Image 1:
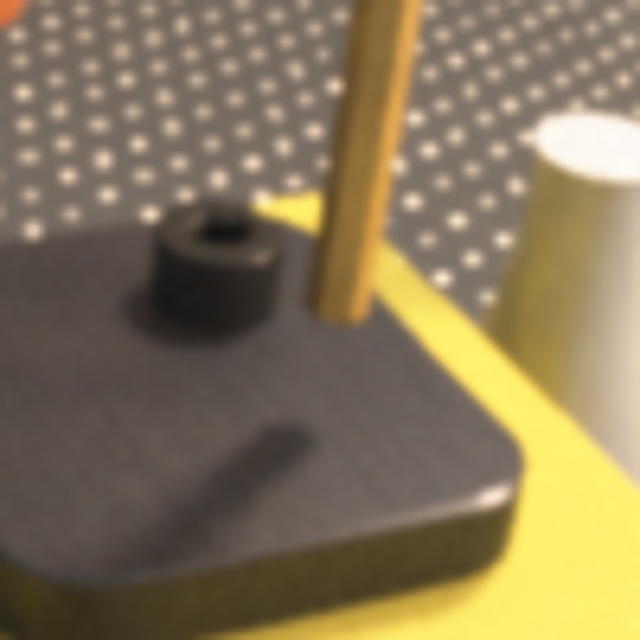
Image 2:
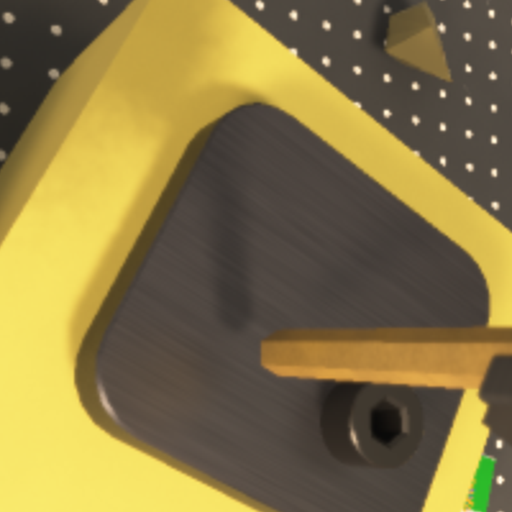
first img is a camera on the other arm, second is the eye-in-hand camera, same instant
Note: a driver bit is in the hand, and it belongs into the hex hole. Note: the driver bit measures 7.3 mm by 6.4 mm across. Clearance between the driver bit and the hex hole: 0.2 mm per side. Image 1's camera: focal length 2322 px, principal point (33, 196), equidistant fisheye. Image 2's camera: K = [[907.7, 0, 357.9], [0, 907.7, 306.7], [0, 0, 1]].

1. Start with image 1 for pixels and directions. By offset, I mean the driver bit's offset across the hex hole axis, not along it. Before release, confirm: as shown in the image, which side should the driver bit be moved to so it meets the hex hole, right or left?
Left
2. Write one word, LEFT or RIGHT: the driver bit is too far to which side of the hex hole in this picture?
RIGHT
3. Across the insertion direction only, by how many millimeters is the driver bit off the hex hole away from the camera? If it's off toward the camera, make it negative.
-23 mm
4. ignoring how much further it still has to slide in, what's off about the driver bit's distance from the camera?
it's too close
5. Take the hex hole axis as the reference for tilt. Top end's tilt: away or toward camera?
away
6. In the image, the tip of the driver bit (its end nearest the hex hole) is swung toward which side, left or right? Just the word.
left
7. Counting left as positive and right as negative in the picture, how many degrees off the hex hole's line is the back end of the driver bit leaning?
-3°
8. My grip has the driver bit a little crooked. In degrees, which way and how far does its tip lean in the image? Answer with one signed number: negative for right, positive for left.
3°
